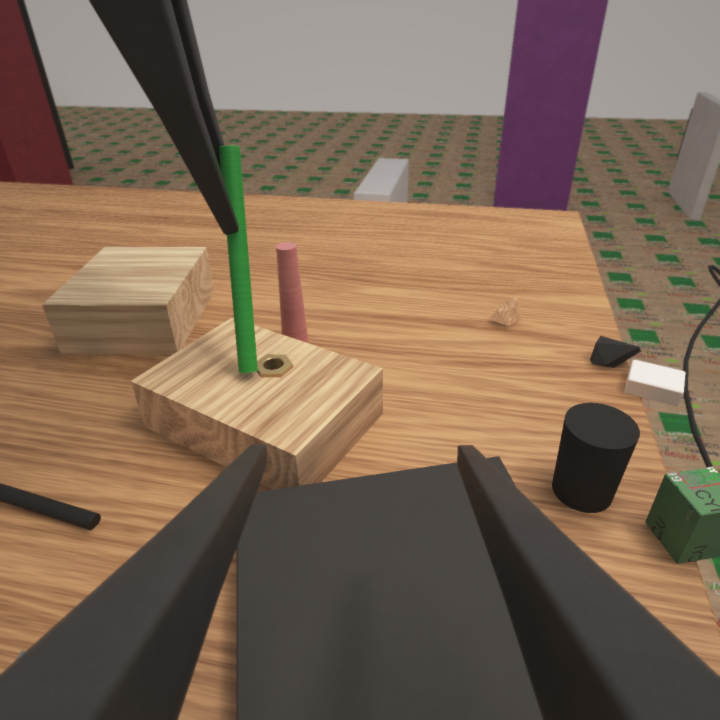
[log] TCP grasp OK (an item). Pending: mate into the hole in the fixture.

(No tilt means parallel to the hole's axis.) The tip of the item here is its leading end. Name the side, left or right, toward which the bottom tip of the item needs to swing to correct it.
right
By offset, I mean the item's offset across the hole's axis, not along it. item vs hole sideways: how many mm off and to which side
14.6 mm, left
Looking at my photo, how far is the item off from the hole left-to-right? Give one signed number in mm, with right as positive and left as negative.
-14.6 mm
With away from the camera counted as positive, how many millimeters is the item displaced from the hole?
-7.2 mm
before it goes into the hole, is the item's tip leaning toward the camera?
yes
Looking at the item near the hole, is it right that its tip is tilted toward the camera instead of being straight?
Yes
